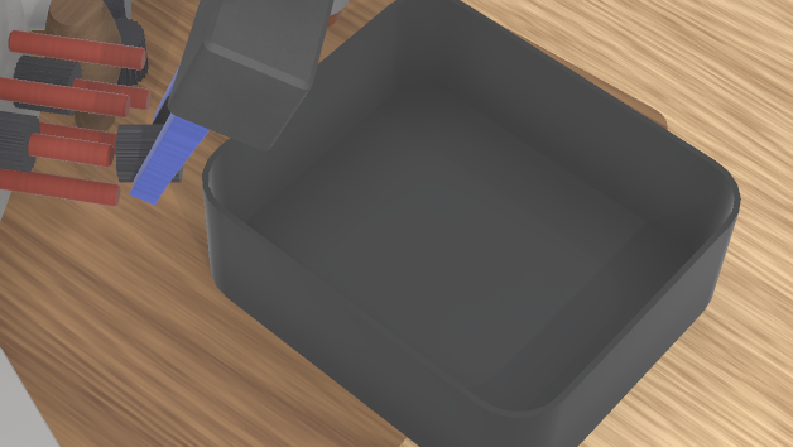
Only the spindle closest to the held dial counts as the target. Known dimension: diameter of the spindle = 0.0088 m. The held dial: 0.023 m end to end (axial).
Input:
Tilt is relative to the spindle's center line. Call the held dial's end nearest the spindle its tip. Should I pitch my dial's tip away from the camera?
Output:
Yes.
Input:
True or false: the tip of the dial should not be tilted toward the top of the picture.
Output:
False
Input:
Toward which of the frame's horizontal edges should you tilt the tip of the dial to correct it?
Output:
Toward the top edge
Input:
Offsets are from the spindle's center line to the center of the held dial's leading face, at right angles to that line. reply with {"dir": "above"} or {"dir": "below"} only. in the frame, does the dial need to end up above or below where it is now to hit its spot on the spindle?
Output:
{"dir": "below"}
